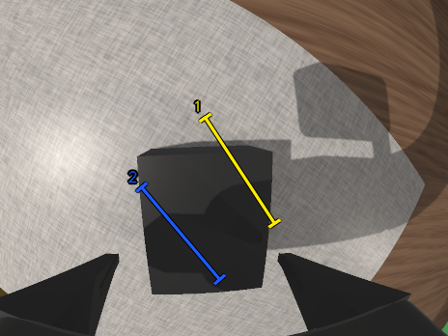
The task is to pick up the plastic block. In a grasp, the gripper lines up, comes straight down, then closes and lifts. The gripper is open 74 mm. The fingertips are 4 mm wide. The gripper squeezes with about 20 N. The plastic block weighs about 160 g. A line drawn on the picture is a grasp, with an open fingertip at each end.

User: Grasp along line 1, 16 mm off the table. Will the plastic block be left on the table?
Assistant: Yes
